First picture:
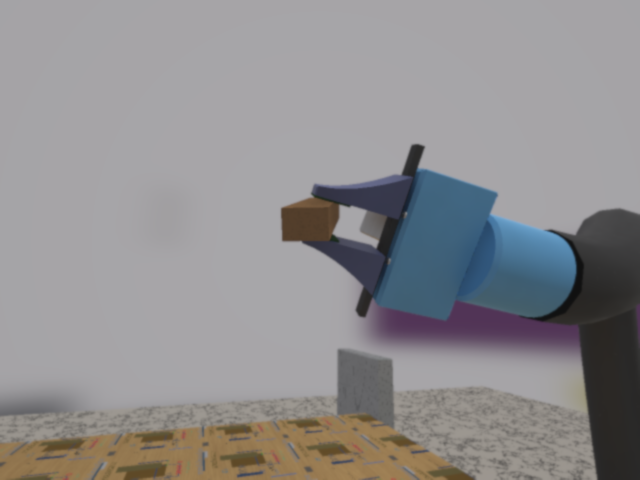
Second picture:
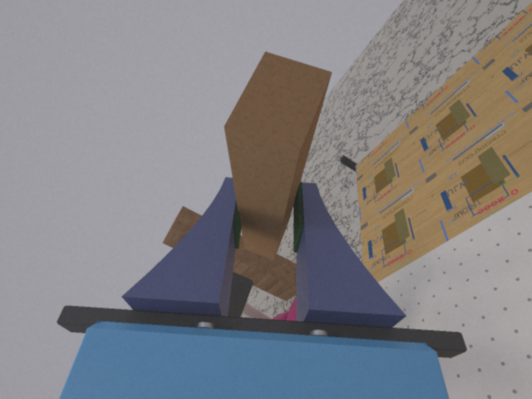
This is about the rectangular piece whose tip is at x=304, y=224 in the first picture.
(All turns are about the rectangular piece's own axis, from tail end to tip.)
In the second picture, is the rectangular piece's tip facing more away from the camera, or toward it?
Away
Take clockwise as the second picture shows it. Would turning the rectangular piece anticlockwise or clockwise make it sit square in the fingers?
Anticlockwise
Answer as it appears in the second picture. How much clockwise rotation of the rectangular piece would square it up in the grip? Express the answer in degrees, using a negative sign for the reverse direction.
-18
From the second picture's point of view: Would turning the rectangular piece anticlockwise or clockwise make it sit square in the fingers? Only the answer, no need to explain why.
Anticlockwise
